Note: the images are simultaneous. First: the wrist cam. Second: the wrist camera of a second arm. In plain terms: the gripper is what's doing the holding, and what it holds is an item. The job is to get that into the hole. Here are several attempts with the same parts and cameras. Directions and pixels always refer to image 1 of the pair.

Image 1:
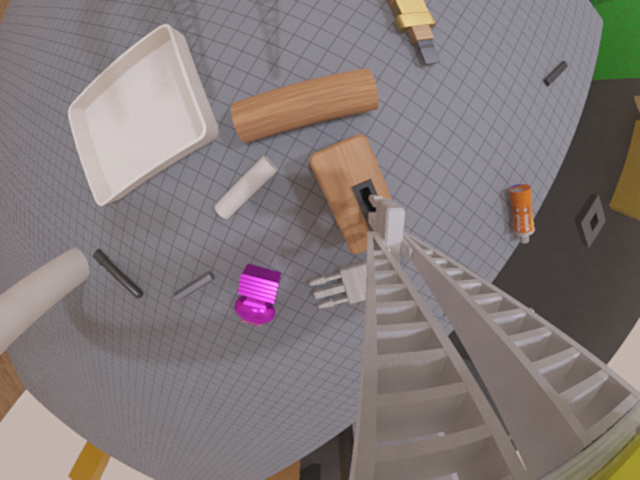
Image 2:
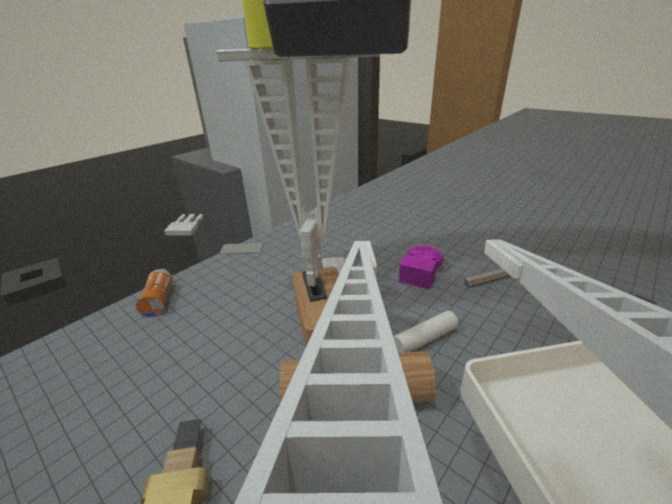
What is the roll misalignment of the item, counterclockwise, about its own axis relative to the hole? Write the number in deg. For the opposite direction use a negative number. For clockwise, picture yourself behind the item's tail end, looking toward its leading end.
-24
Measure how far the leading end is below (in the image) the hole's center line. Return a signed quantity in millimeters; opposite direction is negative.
2.7
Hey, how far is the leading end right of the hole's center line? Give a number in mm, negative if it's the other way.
-1.1
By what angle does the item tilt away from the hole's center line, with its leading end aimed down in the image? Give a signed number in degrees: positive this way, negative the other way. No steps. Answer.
0
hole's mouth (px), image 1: (372, 210)
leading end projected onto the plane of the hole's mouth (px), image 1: (370, 214)
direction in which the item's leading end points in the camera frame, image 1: [0.00, -0.34, 0.94]

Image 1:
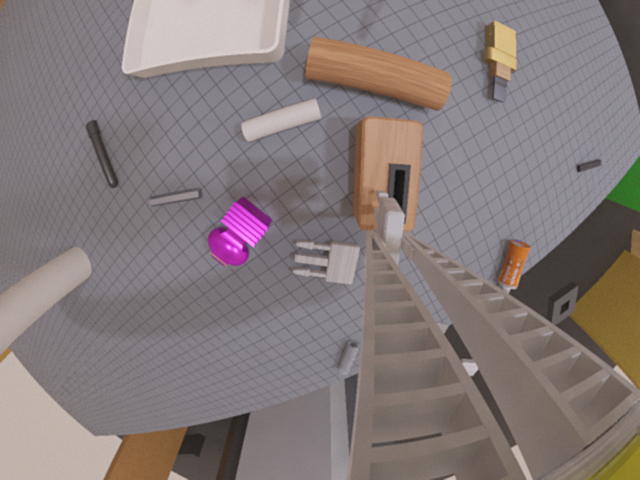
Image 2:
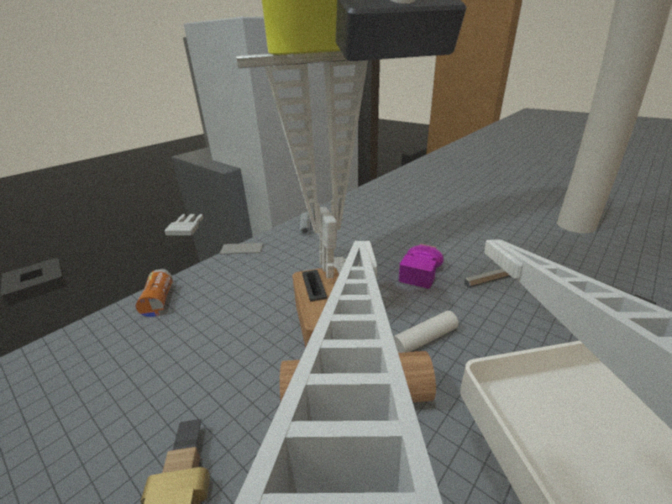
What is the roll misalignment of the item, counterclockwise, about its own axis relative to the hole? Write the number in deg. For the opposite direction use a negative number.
1
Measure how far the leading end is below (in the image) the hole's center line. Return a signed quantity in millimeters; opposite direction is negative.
10.9
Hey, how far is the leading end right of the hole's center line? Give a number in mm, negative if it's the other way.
-13.4
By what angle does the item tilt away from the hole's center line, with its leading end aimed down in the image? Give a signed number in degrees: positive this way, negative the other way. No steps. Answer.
-5
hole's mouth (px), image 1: (398, 194)
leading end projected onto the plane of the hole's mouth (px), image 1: (377, 210)
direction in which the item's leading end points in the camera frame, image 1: [0.08, -0.43, 0.90]

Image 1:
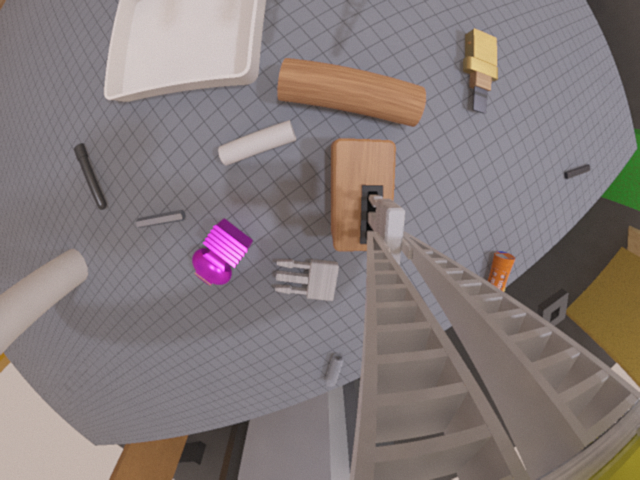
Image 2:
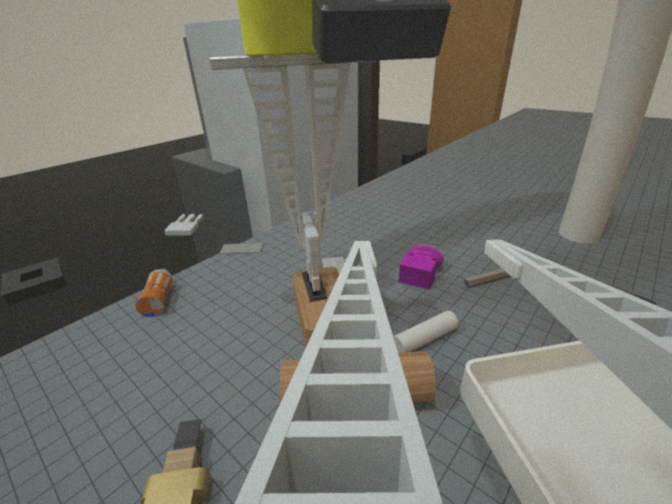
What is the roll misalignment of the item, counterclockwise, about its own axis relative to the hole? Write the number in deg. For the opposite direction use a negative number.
0
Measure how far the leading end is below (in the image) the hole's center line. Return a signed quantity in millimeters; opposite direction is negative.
0.0
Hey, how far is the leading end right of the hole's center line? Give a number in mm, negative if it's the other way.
0.0
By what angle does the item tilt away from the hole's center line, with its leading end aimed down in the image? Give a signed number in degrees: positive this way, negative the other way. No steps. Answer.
0
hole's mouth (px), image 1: (371, 215)
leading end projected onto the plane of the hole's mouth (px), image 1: (371, 215)
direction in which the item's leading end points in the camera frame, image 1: [0.00, -0.34, 0.94]

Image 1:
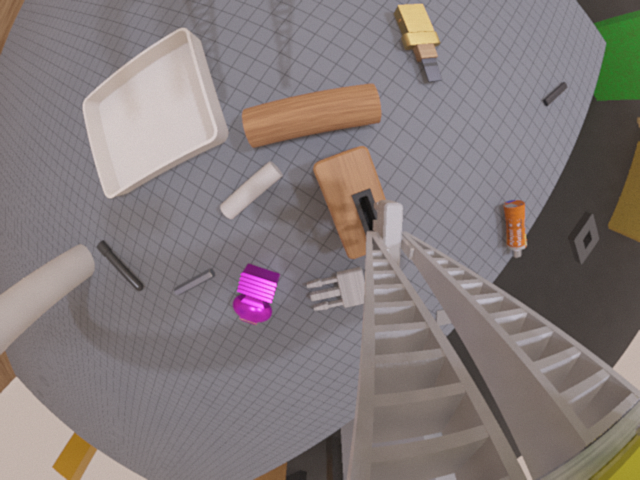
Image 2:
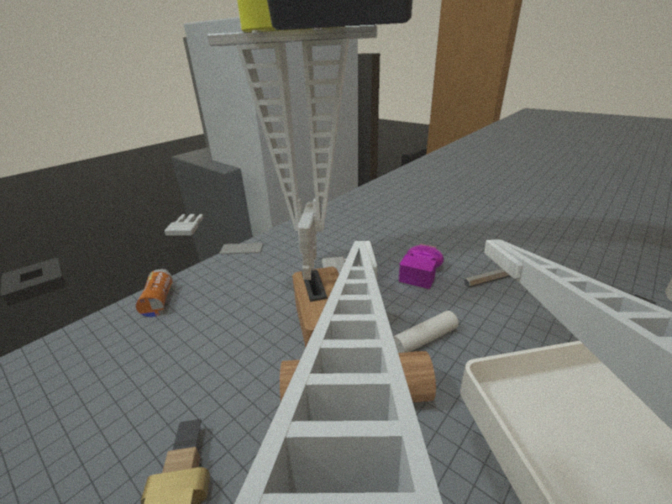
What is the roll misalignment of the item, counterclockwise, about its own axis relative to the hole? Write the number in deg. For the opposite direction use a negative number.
-21
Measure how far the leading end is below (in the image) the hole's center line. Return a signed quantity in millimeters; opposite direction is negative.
0.6
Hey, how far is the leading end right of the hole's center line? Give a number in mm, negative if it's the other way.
2.2
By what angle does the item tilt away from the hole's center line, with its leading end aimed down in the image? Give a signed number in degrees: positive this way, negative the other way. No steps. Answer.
6
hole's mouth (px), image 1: (370, 218)
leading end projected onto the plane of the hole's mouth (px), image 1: (373, 219)
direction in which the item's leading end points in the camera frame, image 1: [0.08, -0.21, 0.97]
